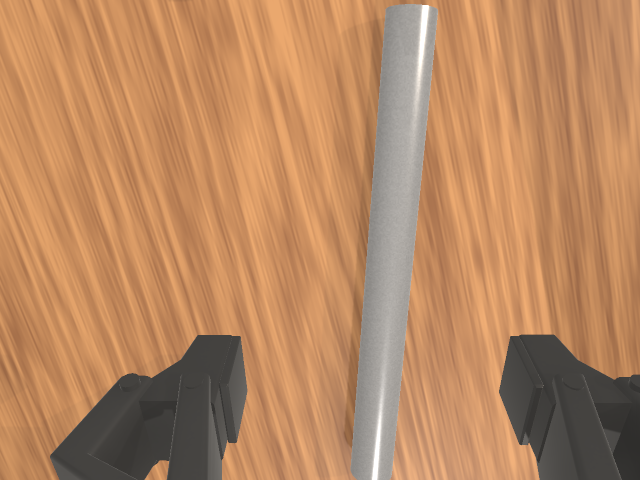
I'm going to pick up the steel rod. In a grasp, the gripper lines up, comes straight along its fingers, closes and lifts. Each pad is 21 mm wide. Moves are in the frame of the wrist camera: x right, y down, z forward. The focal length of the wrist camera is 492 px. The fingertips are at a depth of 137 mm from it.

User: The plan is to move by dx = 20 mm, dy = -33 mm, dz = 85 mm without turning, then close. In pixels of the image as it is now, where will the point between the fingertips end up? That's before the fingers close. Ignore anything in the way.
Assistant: (397, 242)

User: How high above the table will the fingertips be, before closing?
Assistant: 11 mm

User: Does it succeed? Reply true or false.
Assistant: true
